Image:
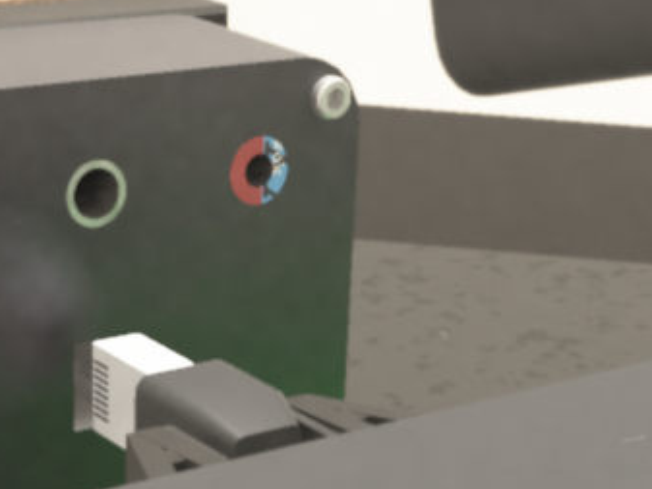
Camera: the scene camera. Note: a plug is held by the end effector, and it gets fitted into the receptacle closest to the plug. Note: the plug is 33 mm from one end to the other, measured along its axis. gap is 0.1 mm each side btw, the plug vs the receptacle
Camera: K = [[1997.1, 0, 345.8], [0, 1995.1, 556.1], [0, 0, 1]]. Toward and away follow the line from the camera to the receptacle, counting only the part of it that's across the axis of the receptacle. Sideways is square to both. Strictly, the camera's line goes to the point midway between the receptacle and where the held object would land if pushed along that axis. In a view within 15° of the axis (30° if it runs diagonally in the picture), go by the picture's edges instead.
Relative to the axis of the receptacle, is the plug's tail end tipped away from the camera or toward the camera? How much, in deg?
away, 0.1°

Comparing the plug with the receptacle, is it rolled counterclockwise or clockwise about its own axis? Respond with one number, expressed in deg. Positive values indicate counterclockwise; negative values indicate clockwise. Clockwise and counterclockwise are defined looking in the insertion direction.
0.0

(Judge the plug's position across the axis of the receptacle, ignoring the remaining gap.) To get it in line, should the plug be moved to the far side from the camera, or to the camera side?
To the far side from the camera, 3 mm.

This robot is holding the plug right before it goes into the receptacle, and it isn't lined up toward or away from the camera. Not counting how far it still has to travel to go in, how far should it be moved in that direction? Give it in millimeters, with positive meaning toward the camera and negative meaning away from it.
-3 mm
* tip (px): (114, 381)
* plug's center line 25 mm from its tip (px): (226, 446)
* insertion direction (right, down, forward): [-0.60, -0.37, 0.71]
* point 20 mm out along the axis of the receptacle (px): (181, 434)
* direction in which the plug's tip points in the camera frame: [-0.60, -0.37, 0.71]

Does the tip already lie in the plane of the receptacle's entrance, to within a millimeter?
no
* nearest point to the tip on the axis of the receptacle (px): (126, 401)
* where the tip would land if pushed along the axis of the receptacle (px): (85, 363)
